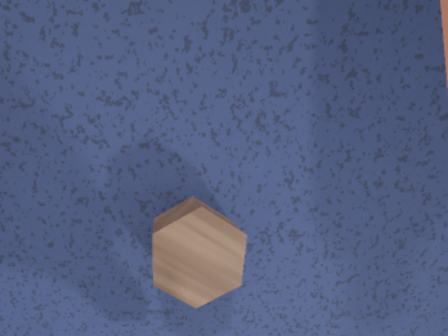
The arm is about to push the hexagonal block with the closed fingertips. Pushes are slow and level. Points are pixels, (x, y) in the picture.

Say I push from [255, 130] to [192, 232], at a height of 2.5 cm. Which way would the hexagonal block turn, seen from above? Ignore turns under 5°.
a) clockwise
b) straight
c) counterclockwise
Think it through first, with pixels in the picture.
In the picture, it goes mostly down.
The center of mass is at [194, 249]. Projected to the push's height, it's at [196, 255].
The push's line passes left of the center of mass.
Pushing down, left of the center of mass, turns it counterclockwise.
Answer: c
